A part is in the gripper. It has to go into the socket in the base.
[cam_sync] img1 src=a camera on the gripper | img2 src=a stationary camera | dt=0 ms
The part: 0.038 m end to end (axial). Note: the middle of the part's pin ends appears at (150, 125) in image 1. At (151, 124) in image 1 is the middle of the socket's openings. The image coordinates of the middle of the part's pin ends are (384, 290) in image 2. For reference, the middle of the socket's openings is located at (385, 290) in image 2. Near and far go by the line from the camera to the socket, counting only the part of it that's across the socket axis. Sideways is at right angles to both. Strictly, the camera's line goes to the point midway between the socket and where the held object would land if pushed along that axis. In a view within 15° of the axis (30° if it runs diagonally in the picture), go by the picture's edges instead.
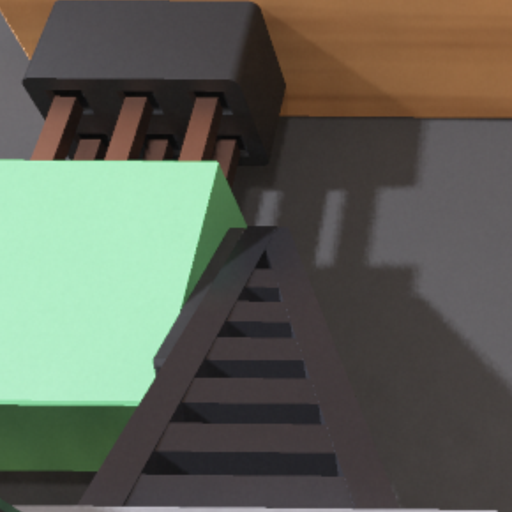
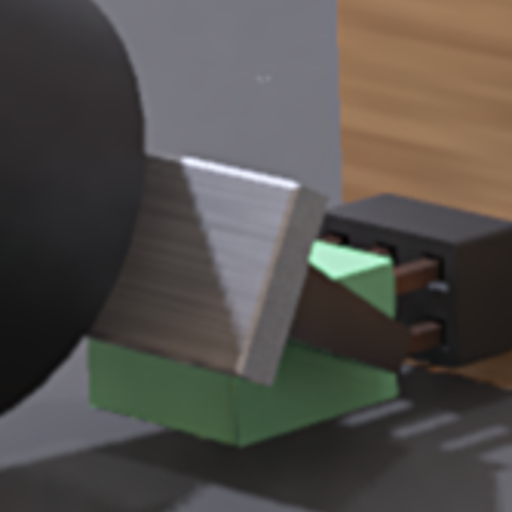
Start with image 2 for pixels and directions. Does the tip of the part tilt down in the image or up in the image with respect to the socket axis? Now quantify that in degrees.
0°

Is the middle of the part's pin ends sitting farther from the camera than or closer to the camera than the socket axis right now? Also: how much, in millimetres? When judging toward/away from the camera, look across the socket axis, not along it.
0.0 mm

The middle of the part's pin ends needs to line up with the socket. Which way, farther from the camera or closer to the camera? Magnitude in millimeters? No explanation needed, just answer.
0.0 mm
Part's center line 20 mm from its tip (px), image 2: (268, 325)
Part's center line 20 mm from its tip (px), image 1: (104, 275)
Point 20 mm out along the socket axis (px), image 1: (104, 273)
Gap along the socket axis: 0.2 mm
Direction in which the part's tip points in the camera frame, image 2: [0.58, -0.25, 0.78]
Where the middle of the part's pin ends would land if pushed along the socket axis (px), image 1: (151, 124)
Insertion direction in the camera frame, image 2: [0.58, -0.25, 0.78]

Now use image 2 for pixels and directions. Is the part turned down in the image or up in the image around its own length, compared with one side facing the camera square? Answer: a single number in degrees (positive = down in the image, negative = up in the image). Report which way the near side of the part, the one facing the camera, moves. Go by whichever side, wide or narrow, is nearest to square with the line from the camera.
+22
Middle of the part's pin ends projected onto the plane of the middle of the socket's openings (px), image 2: (385, 290)
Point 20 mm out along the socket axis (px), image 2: (269, 324)
